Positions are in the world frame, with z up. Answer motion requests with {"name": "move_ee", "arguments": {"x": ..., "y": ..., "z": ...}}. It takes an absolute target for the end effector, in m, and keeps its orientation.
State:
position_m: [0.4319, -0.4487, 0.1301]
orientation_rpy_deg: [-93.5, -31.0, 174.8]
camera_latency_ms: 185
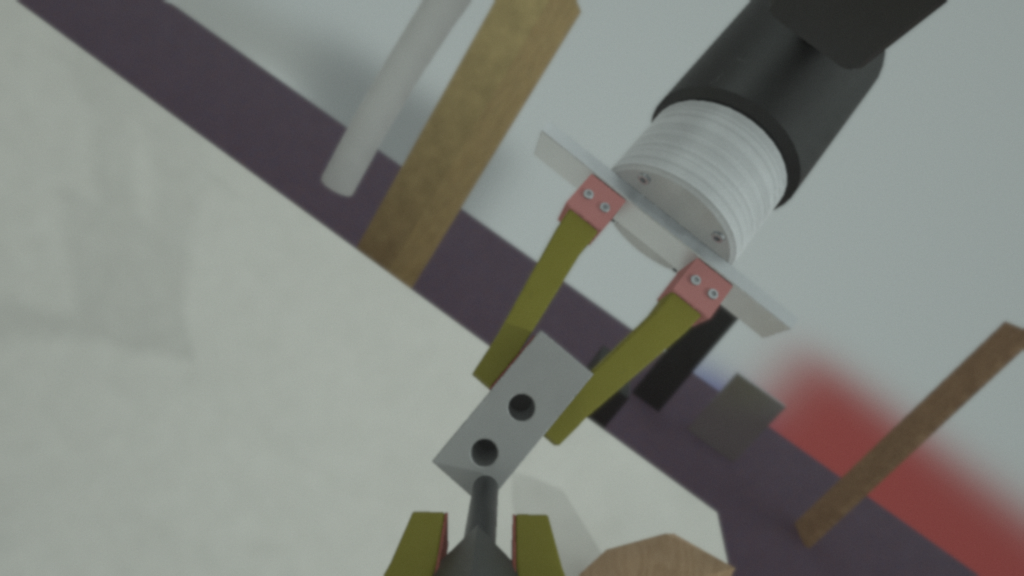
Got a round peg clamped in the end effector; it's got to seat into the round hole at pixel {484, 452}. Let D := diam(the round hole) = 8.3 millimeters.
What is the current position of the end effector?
[0.4319, -0.4487, 0.1301]
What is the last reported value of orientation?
[-93.5, -31.0, 174.8]
